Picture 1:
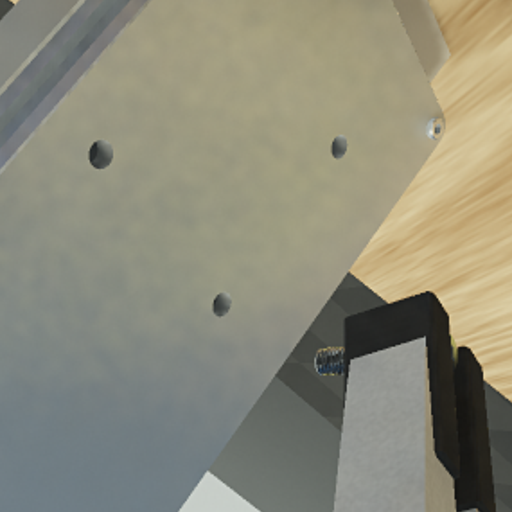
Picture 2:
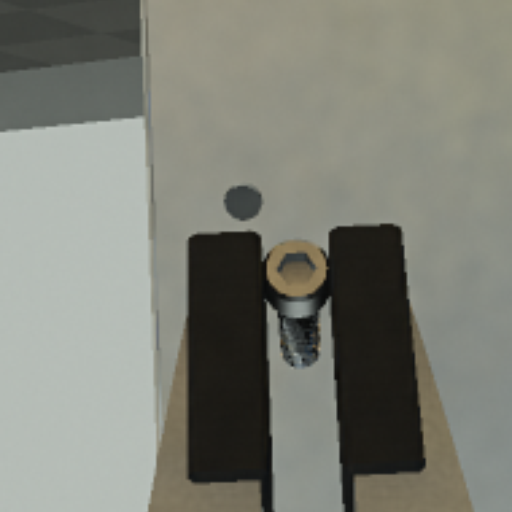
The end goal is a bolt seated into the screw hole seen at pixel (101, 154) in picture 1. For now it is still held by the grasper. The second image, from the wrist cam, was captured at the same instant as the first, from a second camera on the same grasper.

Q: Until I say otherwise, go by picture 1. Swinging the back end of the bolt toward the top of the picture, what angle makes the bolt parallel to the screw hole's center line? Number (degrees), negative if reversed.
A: -21
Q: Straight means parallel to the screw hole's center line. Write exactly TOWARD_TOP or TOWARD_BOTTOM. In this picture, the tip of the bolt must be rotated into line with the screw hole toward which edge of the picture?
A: TOWARD_TOP
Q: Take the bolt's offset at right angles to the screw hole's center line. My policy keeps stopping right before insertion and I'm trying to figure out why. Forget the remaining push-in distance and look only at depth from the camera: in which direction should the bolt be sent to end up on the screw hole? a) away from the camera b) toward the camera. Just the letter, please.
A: a
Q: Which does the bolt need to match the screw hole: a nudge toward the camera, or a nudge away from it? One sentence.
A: It needs a nudge away from the camera.
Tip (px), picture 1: [321, 362]
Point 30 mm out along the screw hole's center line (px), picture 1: [214, 186]
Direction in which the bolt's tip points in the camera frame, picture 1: [-0.89, 0.05, 0.45]
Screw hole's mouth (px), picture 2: [243, 201]
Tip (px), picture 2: [300, 351]
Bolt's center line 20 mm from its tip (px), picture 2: [296, 269]
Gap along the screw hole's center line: 68.5 mm
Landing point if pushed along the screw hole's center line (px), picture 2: [269, 353]
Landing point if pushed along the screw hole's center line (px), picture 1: [36, 254]
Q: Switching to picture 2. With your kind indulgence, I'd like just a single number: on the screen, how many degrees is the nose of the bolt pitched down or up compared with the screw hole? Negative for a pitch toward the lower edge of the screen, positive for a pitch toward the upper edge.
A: -21°
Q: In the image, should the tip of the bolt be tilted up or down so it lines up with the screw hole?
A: up
